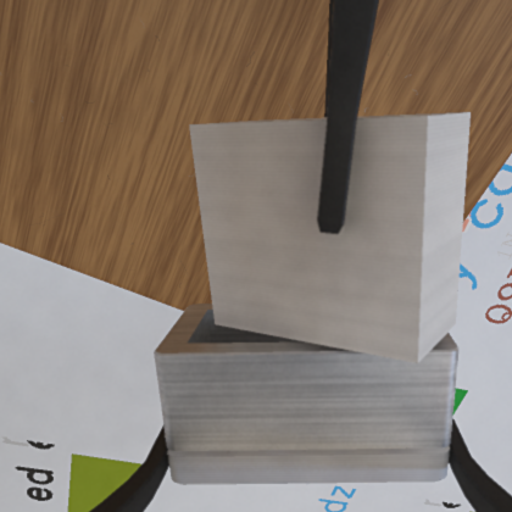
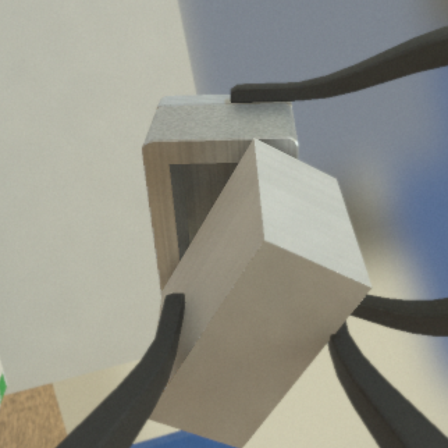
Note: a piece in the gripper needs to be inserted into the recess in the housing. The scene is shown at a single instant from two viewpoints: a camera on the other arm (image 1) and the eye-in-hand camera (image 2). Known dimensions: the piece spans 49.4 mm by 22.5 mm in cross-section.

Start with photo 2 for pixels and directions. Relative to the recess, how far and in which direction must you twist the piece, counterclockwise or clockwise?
Twist it 31° counterclockwise.
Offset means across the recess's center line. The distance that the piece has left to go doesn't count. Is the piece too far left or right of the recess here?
right
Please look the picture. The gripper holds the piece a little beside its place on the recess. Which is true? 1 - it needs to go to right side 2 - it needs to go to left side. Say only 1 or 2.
2
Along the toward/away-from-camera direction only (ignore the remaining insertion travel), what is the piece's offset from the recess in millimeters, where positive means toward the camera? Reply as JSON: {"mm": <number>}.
{"mm": 6.1}
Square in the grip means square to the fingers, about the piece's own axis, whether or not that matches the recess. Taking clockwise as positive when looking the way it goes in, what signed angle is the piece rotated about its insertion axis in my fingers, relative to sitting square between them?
31°
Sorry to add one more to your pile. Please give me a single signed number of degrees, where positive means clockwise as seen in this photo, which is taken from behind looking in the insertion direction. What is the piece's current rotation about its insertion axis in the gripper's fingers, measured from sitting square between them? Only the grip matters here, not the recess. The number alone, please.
31
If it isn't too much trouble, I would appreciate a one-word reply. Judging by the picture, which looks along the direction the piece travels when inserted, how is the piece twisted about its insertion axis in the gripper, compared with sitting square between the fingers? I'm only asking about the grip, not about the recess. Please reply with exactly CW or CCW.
CW
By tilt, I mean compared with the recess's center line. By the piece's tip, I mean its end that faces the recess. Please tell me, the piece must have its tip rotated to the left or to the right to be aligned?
To the right.
